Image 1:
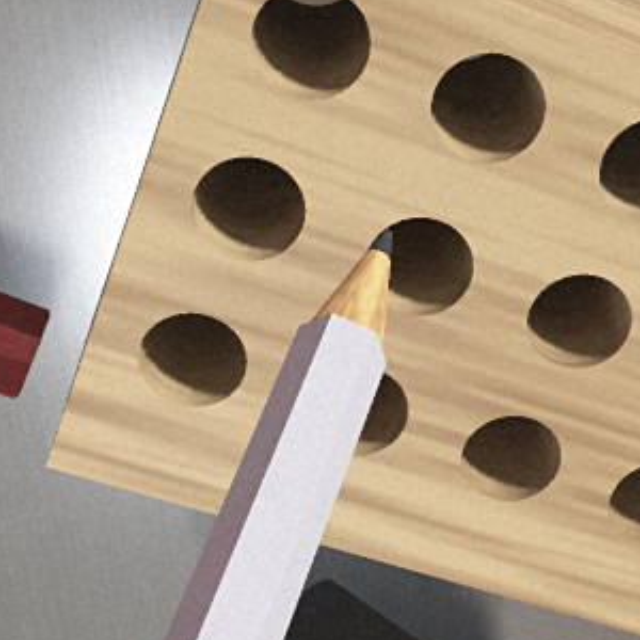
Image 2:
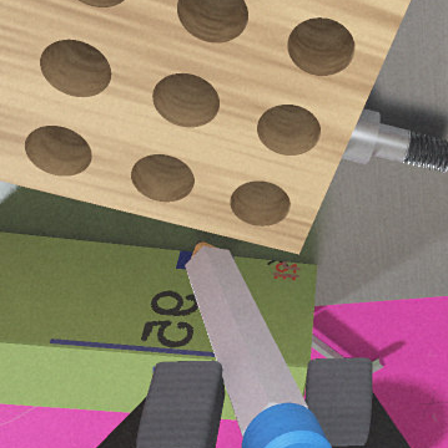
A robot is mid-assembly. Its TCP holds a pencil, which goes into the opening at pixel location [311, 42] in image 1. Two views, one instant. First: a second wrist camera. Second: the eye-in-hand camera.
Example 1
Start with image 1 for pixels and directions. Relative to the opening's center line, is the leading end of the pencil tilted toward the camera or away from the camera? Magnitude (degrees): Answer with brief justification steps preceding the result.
Leading end at [388, 232]
30 mm back along its center line: [300, 450]
If it were straight, that would be at [398, 365]
The difference has a component of 103.2 px away from the camera
At about 9.07 px/mm, that's 103.2 / 9.07 = 11.4 mm
Its back end leans asin(11.4 / 30) = 22° that way, so its leading end points toward the camera
Answer: 22 deg toward

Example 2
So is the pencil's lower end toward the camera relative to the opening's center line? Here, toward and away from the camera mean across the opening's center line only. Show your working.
Image 1: leading end at [388, 232], opening at [311, 42]
Image 2: leading end at [199, 242], opening at [260, 204]
Let g be the gap along the axis, d the offset away from image 1's camera, and s the offset to the right in image 1
s ≈ 8.3 mm
In image 1 it looks 19.9 mm out along the axis: 0.29 g + 0.95 d - 0.08 s = 19.9
In image 2 it looks 9.7 mm out along the axis: 0.65 g - 0.74 d + 0.17 s = 9.7
Solving: g = 27.8 mm, d = 13.2 mm
Answer: no

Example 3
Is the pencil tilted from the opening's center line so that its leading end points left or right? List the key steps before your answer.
Leading end at [388, 232]
30 mm back along its center line: [300, 450]
If it were straight, that would be at [398, 365]
The difference has a component of 100.8 px left
At about 10.6 px/mm, that's 100.8 / 10.6 = 9.5 mm
Its back end leans asin(9.5 / 30) = 18° that way, so its leading end points right
Answer: right
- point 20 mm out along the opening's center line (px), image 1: [308, 96]
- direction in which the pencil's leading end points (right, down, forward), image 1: [0.25, -0.75, 0.61]
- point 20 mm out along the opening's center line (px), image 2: [251, 261]
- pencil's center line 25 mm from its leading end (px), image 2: [217, 284]
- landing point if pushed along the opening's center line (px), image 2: [218, 162]
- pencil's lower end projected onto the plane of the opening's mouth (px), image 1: [380, 143]

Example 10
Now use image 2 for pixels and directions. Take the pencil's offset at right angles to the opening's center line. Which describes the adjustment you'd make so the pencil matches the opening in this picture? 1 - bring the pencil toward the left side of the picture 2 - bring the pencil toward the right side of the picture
2

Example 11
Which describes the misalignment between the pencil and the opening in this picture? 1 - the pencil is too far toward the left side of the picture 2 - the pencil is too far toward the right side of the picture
1
